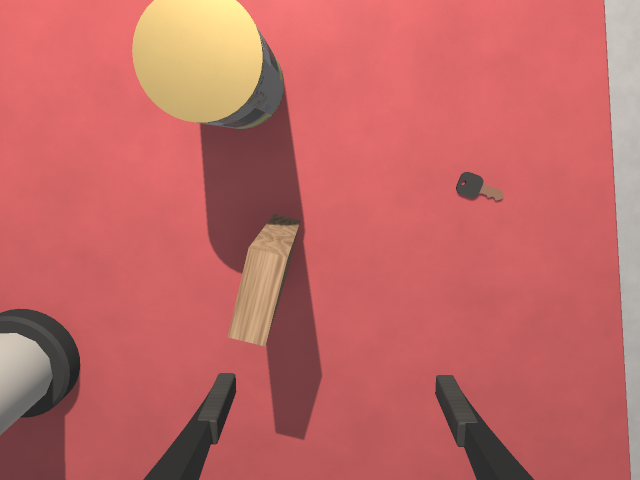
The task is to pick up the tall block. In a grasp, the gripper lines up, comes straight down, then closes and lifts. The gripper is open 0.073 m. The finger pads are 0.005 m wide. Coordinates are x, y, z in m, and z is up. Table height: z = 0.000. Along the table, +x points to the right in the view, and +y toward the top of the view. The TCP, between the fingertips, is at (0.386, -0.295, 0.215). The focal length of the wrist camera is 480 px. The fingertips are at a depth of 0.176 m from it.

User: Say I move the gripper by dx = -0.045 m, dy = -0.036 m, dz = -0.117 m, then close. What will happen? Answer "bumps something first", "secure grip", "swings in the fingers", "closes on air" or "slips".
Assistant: closes on air

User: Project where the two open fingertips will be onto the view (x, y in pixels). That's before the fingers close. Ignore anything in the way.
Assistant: (201, 343) and (318, 344)

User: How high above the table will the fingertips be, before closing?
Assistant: 0.098 m
